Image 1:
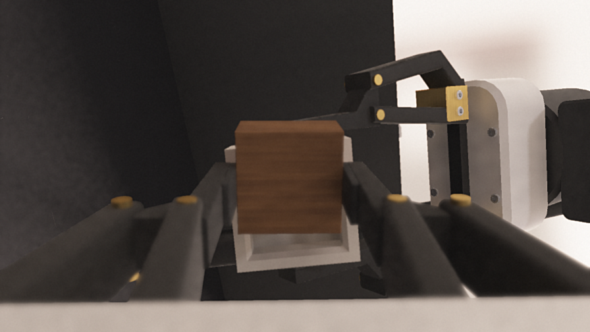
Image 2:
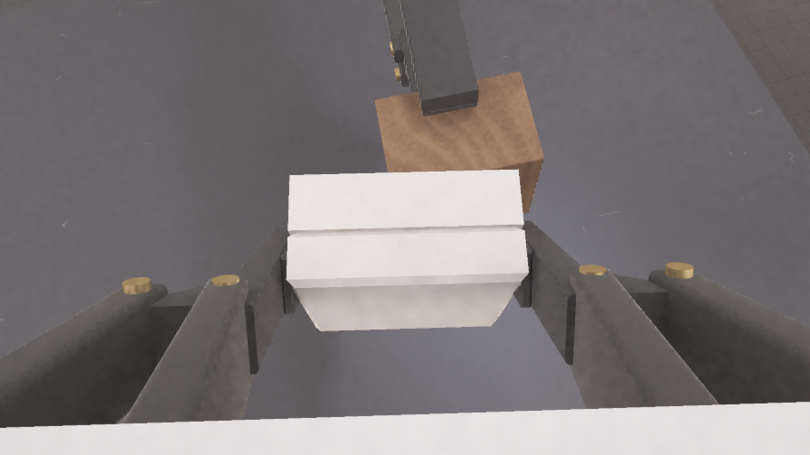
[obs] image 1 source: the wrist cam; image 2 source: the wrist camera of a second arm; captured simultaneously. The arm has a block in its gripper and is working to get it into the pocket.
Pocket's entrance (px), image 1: (293, 206)
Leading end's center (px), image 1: (288, 166)
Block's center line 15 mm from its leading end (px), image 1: (289, 177)
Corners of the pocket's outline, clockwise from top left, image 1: (242, 164), (336, 155), (343, 247), (251, 255)
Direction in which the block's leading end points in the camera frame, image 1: [-0.03, -0.25, 0.97]
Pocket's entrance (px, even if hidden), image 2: (403, 213)
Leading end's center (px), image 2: (466, 202)
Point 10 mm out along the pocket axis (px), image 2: (402, 176)
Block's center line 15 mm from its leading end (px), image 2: (454, 148)
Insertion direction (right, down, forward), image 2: [0.03, 0.94, -0.34]
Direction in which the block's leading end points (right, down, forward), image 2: [0.17, 0.93, -0.34]
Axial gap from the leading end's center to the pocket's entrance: 2.8 mm
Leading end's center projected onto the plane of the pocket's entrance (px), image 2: (467, 212)
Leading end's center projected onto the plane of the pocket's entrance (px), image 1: (288, 165)
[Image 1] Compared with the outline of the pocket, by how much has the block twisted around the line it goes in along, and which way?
Clockwise, 5°.
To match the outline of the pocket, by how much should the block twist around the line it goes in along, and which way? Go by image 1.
Anticlockwise, 5°.
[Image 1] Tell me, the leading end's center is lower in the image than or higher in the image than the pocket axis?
Higher
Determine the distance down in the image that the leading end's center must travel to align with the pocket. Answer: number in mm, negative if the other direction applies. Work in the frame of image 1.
15.6
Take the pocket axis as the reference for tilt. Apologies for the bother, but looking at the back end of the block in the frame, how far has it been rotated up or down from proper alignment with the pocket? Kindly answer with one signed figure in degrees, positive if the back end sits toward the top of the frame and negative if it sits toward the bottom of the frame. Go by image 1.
-8°
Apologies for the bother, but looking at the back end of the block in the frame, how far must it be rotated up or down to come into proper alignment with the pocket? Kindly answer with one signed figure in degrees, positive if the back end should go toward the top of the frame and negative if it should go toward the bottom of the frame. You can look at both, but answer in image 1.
+8°
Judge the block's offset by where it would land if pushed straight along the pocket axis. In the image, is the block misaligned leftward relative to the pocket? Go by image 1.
Yes
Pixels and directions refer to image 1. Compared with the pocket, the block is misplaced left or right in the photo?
Left
